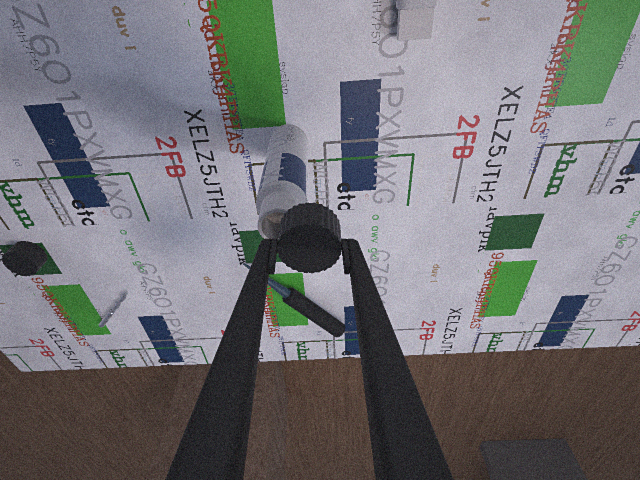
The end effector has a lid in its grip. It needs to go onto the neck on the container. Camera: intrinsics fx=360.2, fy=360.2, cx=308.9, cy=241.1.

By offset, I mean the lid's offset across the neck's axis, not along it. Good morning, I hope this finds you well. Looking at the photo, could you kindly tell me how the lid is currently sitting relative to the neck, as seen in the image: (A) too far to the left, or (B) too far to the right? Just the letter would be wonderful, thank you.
B
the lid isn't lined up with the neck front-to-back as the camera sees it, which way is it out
forward, toward the camera
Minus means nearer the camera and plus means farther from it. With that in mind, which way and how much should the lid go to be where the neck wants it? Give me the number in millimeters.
+7.8 mm
